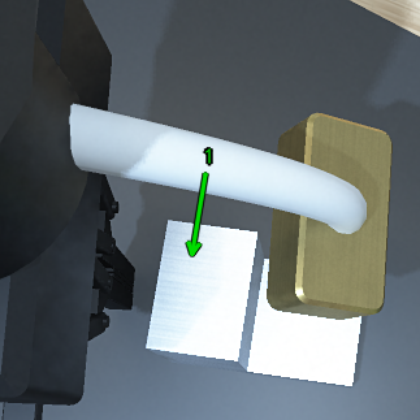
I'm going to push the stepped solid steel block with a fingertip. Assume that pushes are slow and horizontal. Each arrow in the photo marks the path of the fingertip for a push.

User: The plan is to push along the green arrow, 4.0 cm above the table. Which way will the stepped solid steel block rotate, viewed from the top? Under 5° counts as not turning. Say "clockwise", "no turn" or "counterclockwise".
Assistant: counterclockwise
